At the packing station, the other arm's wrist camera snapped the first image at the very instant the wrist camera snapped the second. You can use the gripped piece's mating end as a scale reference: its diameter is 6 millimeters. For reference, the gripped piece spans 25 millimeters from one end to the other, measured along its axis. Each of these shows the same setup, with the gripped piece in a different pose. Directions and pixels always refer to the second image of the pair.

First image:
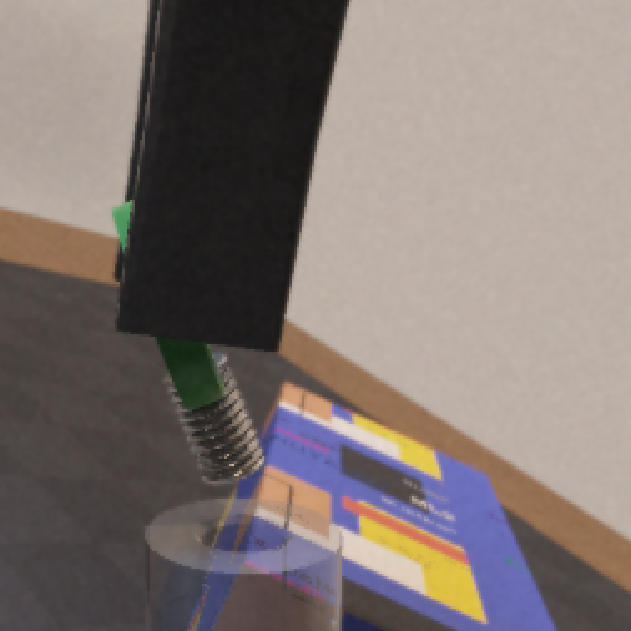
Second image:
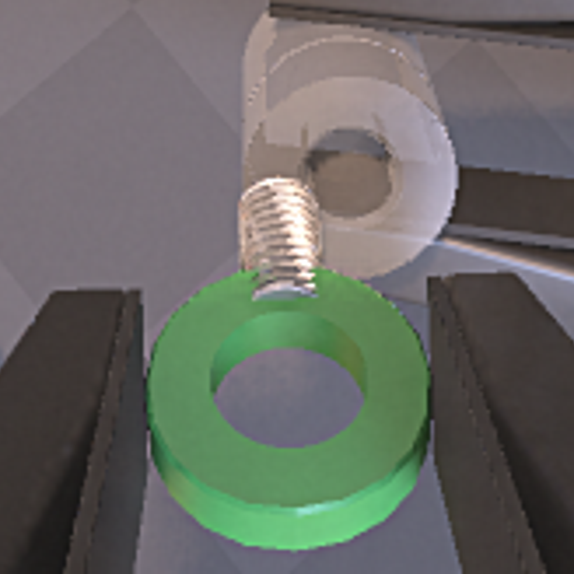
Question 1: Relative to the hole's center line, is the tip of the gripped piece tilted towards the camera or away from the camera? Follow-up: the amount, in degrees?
Towards, 20.8°
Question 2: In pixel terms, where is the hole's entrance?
(350, 178)

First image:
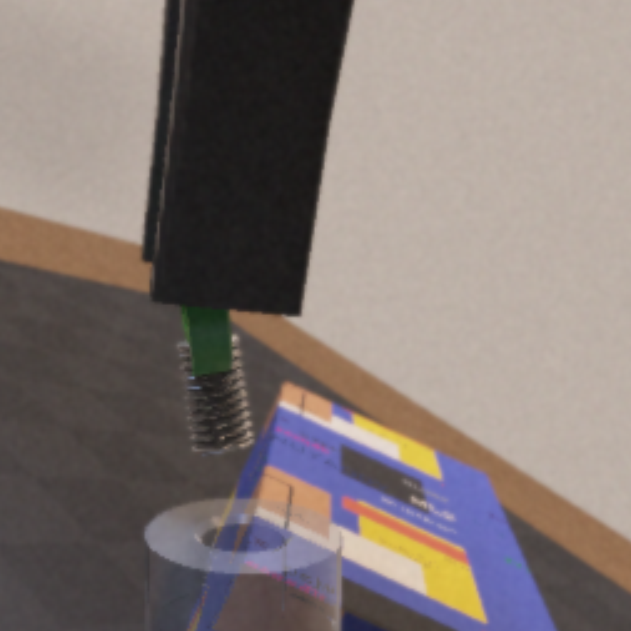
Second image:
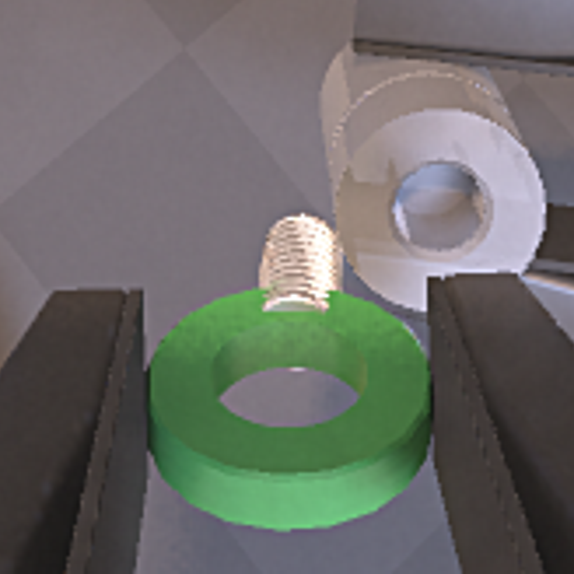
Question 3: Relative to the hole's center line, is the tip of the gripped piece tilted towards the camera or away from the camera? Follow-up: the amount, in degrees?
Towards, 7.4°
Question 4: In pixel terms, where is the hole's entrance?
(440, 211)

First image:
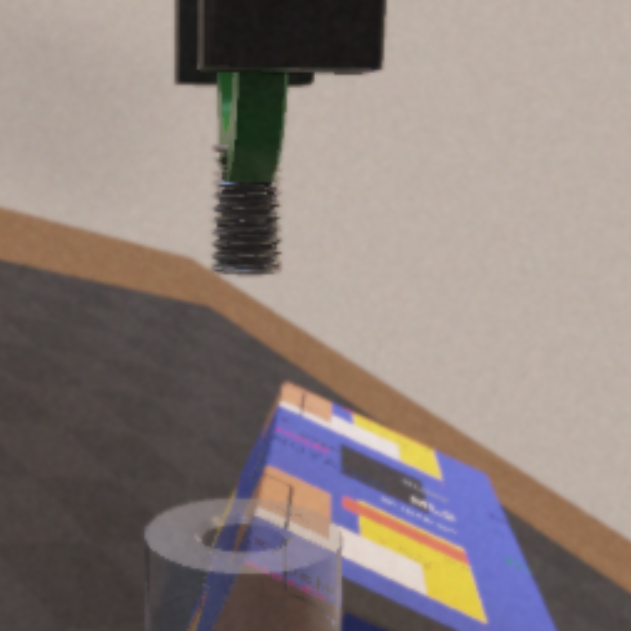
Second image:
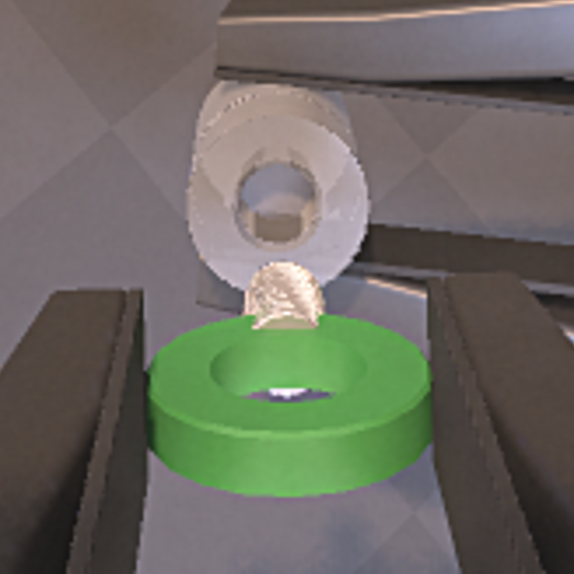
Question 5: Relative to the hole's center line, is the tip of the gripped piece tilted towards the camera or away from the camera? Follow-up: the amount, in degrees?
0.0°
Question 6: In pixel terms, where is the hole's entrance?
(277, 206)

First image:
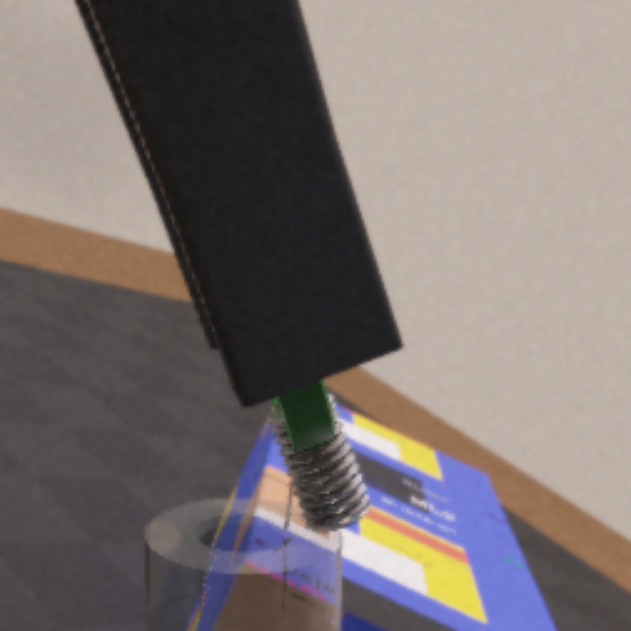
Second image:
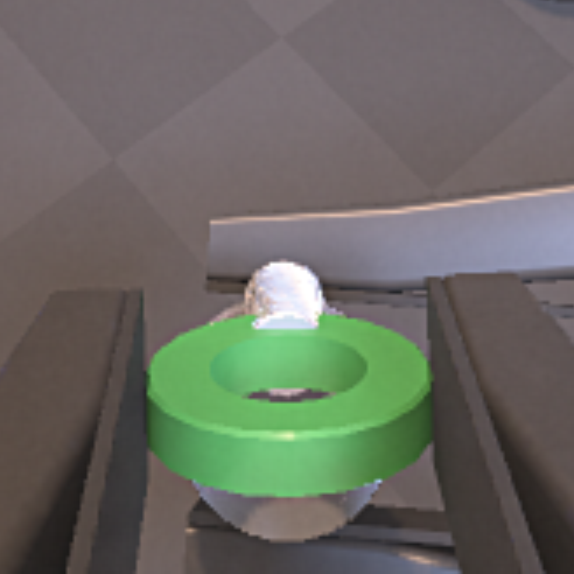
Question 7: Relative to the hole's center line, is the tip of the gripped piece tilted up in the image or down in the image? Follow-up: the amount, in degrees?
Up, 20.4°
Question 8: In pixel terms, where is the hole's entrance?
(287, 416)

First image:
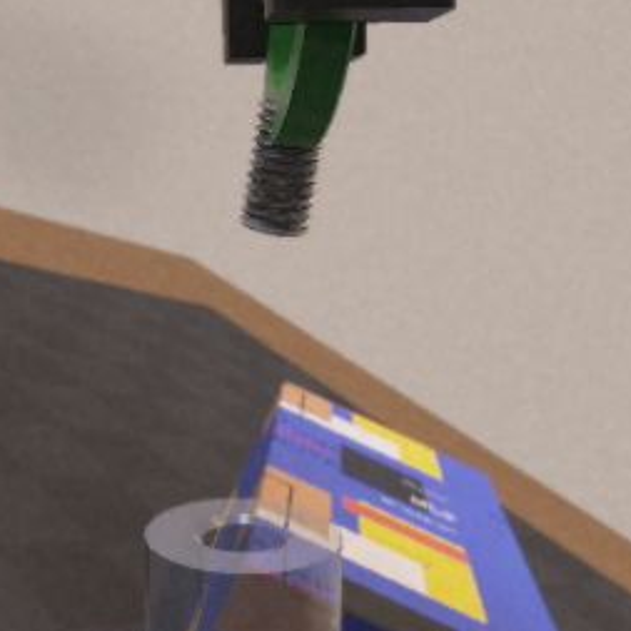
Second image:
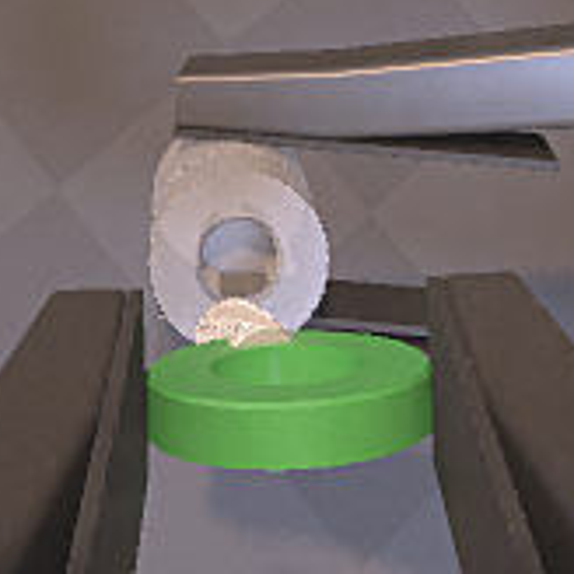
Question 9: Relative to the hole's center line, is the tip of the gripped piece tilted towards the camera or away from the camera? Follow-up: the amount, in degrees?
Away, 6.4°
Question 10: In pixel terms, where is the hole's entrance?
(239, 262)

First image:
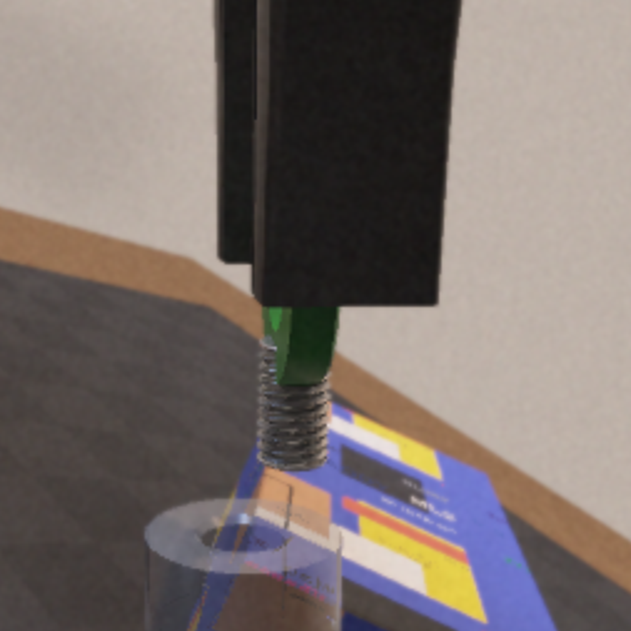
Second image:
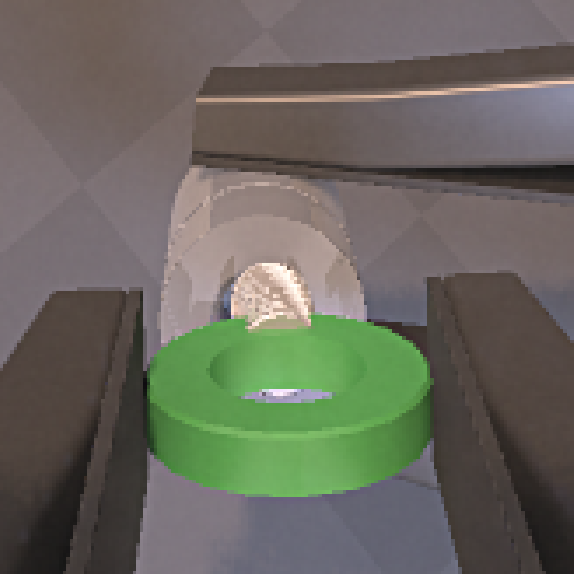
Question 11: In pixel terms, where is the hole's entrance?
(263, 318)
